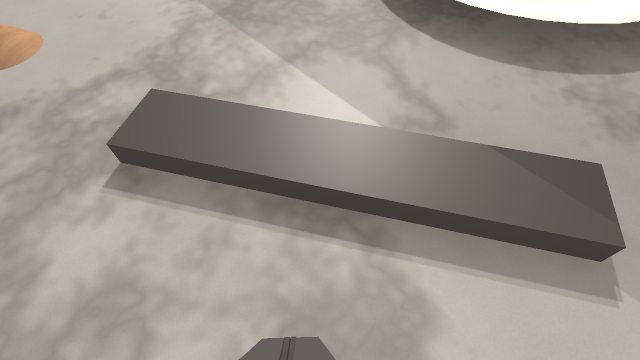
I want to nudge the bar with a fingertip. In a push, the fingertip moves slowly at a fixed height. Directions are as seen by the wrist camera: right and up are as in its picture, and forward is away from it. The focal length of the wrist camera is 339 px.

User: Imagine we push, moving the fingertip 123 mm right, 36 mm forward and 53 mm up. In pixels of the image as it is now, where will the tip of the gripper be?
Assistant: (590, 182)

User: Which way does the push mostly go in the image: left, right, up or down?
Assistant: right

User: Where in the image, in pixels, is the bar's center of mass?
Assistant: (344, 163)

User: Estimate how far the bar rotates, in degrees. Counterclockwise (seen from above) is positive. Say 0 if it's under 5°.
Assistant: 15
